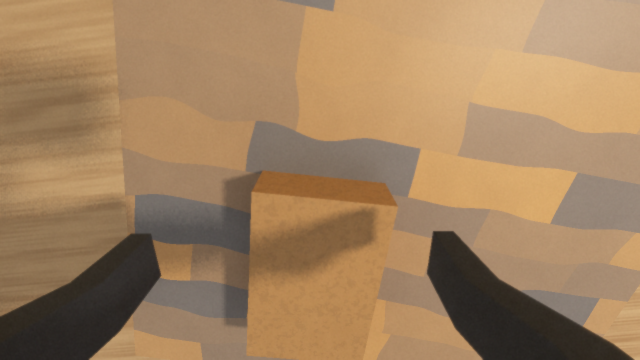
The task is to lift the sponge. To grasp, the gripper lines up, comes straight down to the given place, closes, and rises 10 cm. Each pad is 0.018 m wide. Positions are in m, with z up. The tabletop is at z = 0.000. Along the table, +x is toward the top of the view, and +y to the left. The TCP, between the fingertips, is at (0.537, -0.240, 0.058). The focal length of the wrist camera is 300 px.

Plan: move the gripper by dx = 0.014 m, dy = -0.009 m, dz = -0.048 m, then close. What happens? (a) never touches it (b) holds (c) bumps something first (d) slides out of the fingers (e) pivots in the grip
d

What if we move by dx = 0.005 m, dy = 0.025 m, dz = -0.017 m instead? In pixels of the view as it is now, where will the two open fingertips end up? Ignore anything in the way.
(114, 222) and (357, 219)

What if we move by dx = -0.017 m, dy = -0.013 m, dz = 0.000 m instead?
(199, 291) and (457, 289)

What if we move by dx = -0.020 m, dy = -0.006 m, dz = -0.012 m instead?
(194, 278) and (429, 275)

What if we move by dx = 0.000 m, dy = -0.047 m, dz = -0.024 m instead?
(290, 221) and (516, 219)

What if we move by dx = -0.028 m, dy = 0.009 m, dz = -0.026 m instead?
(177, 272) and (384, 270)
